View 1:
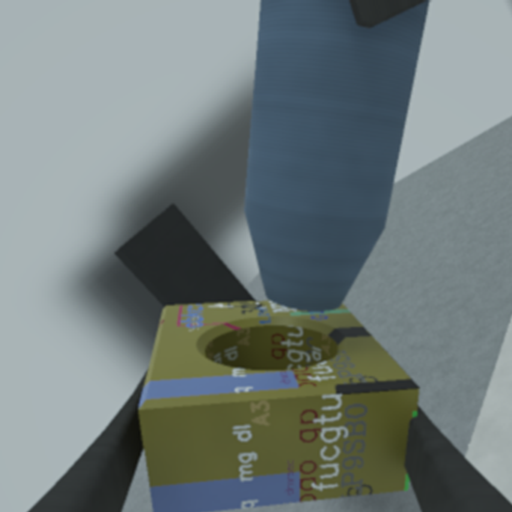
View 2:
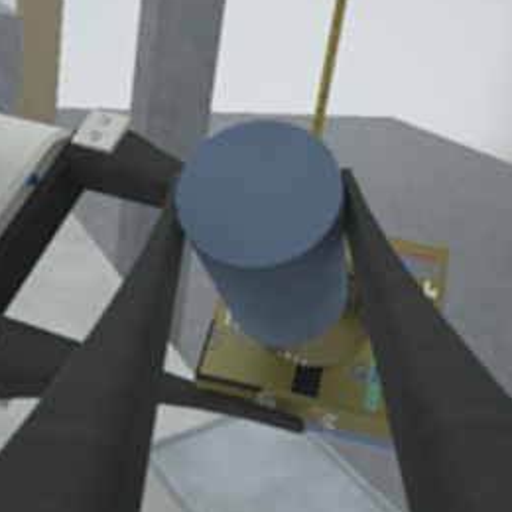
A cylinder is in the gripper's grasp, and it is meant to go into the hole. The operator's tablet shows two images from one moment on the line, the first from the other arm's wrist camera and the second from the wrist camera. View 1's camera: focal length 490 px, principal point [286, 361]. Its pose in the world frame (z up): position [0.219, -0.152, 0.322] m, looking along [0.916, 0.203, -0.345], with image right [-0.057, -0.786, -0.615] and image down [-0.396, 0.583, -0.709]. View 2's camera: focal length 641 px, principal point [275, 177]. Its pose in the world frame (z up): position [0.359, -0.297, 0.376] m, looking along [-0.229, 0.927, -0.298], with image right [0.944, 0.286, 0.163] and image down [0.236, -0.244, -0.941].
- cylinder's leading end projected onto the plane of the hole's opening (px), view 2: [293, 327]
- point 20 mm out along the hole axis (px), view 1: [270, 261]
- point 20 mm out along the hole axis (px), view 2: [315, 276]
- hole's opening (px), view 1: [271, 339]
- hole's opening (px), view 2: [315, 308]
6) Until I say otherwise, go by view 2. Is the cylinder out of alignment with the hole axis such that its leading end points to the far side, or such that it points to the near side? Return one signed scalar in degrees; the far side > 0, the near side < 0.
5.9
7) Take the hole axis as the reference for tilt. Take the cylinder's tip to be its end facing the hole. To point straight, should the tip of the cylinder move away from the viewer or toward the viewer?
toward
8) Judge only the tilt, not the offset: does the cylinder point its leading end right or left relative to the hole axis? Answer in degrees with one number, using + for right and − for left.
4.2
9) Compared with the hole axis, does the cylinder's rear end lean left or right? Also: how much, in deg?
4.2° left
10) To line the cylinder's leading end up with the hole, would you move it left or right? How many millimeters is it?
6.4 mm right
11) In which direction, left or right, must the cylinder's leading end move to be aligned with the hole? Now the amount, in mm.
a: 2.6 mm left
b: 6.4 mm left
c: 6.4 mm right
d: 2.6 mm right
c
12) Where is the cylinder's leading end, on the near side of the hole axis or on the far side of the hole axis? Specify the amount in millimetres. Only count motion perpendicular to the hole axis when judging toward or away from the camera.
5.9 mm to the near side
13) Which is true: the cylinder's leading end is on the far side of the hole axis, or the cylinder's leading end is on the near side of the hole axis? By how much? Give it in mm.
5.9 mm to the near side
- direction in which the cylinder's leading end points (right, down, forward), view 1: [-0.12, 0.90, 0.42]
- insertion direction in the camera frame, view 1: [0.01, 0.92, 0.40]
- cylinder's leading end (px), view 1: [303, 298]
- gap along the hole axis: 11.9 mm
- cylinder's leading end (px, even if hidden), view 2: [292, 309]
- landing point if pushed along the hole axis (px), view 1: [303, 344]
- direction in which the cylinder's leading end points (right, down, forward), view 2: [0.12, 0.51, 0.85]
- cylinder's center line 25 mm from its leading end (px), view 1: [318, 187]
